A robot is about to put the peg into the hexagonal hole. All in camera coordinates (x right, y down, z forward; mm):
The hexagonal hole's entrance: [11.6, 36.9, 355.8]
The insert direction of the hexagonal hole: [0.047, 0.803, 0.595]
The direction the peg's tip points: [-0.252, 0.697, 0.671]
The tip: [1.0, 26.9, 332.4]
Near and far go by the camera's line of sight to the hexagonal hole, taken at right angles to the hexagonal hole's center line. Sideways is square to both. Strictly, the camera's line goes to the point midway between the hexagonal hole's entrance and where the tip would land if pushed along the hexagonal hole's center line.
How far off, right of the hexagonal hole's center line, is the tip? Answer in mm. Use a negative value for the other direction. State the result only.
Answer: -9.8
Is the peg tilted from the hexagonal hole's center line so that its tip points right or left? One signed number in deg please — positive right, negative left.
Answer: -17
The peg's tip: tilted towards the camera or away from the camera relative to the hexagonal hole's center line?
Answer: Away
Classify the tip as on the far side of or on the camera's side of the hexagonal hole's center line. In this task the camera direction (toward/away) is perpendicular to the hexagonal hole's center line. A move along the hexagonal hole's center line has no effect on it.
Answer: Camera's side
